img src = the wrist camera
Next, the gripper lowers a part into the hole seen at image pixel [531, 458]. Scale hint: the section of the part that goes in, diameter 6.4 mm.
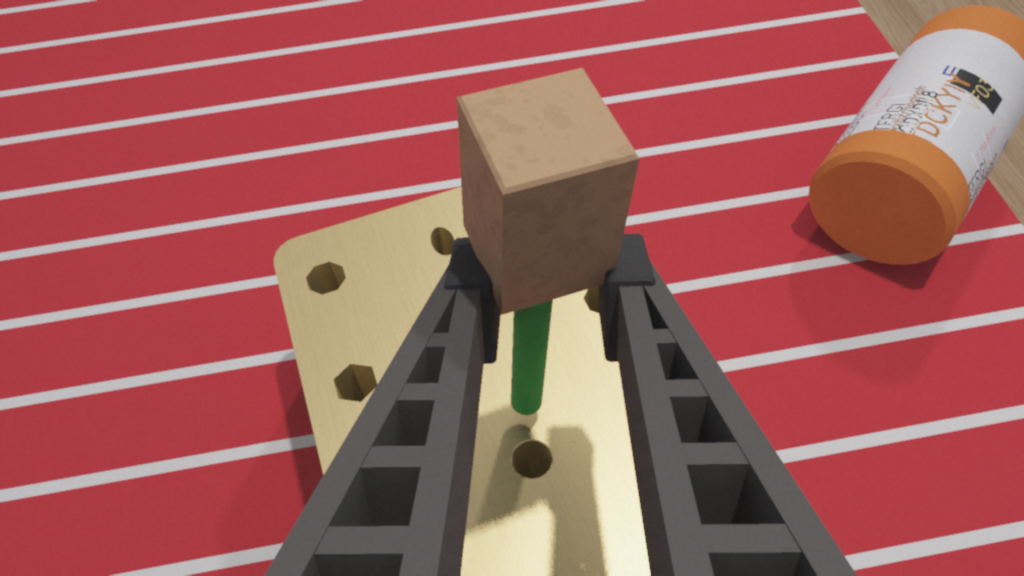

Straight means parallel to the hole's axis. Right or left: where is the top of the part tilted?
right

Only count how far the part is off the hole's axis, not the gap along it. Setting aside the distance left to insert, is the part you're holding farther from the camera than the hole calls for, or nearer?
Farther

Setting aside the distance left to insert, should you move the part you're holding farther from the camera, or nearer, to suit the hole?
Nearer
